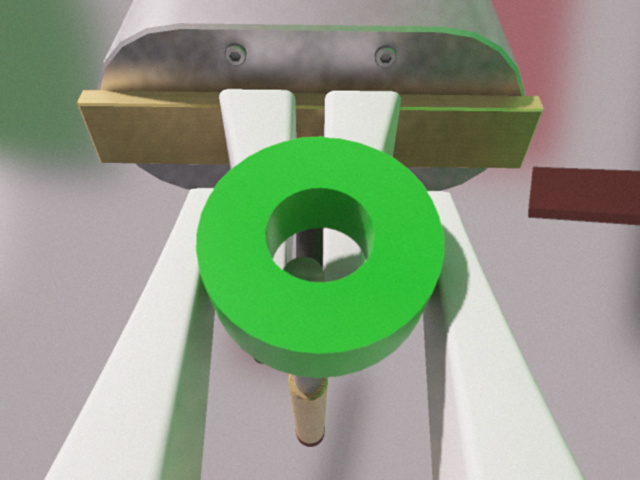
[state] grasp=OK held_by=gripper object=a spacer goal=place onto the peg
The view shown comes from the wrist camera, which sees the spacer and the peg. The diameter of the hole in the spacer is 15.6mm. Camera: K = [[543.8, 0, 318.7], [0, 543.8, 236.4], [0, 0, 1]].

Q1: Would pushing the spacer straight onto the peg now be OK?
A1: Yes. It's lined up and straight, so guide it straight on.

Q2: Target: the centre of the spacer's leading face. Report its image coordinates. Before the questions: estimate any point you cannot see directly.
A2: (319, 269)

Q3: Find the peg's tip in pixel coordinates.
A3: (303, 275)

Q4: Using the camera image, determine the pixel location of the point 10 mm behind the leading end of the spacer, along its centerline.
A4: (319, 239)

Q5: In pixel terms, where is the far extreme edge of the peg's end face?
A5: (302, 256)

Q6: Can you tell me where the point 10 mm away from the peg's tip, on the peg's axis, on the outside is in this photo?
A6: (301, 246)

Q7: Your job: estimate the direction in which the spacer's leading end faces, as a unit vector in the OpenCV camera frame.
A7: [-0.01, 0.49, 0.87]

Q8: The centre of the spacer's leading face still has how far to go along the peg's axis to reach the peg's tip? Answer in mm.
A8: 1.4 mm

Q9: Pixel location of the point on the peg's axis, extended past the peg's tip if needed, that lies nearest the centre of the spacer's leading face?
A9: (302, 271)

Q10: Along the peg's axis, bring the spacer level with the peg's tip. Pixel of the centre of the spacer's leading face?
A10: (319, 273)

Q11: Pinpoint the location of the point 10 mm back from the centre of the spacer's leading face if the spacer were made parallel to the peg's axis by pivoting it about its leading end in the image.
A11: (319, 239)
